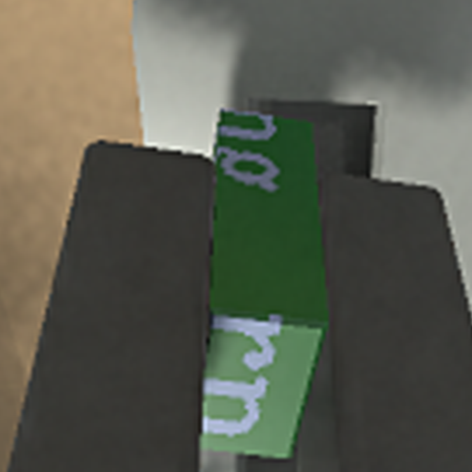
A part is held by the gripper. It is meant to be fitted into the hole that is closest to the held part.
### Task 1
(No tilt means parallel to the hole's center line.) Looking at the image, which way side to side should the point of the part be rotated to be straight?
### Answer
Right

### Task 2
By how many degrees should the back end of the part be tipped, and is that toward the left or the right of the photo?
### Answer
5°, toward the left.

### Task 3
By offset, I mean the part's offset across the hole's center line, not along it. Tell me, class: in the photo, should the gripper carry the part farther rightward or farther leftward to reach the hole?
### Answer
It should carry it farther rightward.

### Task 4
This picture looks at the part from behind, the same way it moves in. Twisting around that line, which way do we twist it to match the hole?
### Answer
Counterclockwise.

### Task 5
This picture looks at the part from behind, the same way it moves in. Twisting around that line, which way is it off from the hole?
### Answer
Clockwise.

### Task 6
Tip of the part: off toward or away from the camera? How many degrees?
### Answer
Away, 6°

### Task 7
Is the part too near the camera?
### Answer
Yes

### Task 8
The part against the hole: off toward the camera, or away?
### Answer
toward the camera
